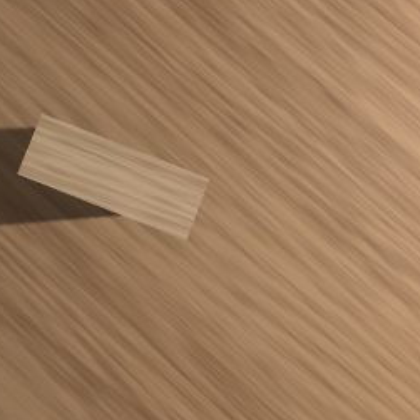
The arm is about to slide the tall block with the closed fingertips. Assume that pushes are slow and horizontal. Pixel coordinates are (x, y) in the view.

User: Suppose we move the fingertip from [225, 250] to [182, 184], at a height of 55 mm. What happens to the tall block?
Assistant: It slides, and turns counterclockwise by about 10° (seen from above).

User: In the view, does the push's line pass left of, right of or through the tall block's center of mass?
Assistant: Right of it

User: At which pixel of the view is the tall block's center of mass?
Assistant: [118, 172]
